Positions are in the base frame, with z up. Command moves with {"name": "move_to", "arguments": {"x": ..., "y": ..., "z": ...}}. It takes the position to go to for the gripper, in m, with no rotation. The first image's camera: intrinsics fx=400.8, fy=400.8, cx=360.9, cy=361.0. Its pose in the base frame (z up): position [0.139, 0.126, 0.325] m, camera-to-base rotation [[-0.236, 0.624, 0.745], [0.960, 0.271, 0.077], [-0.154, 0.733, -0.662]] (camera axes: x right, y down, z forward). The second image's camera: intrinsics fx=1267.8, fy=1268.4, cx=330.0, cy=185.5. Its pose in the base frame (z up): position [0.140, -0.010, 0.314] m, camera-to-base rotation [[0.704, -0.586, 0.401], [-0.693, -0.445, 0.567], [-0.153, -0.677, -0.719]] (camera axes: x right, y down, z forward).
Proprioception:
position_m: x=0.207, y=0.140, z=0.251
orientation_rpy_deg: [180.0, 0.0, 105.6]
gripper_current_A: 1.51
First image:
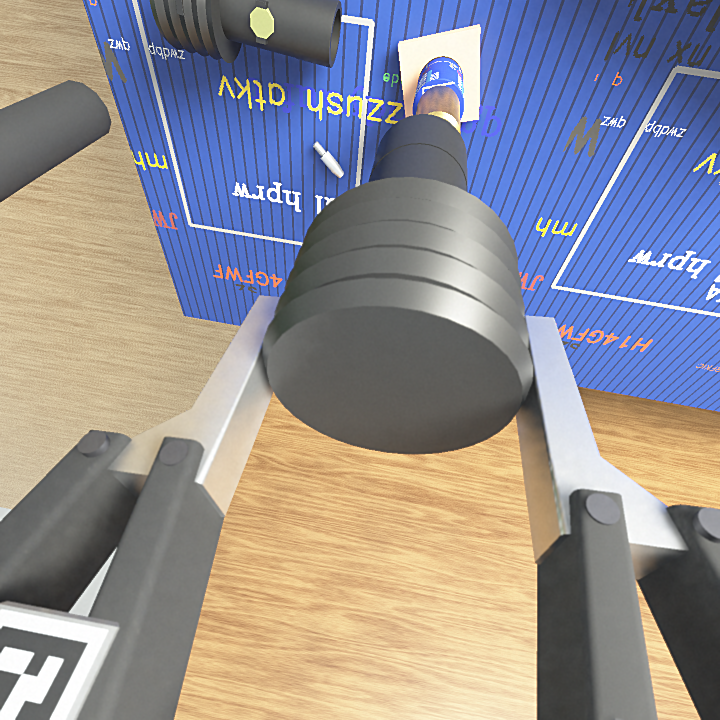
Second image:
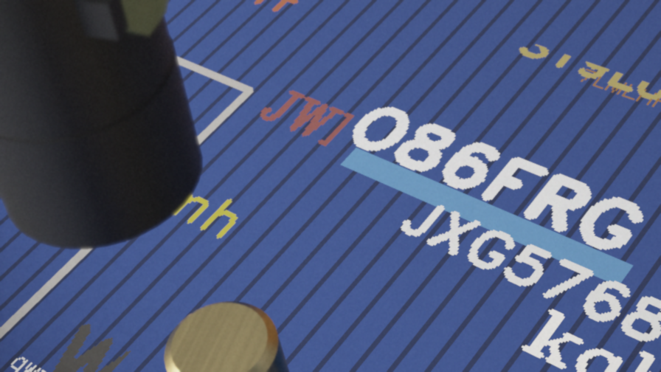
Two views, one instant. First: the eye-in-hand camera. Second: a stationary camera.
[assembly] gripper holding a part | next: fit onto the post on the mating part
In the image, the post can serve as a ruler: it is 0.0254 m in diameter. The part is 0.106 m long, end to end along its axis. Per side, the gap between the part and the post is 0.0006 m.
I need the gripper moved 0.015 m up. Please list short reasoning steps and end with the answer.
Now at x=0.207, y=0.140, z=0.251
Move by x=0.000, y=0.000, z=0.015
x: 0.207 + 0.000 = 0.207
y: 0.140 + 0.000 = 0.140
z: 0.251 + 0.015 = 0.266
Answer: {"name": "move_to", "arguments": {"x": 0.207, "y": 0.140, "z": 0.266}}
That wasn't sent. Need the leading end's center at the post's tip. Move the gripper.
{"name": "move_to", "arguments": {"x": 0.221, "y": 0.149, "z": 0.181}}
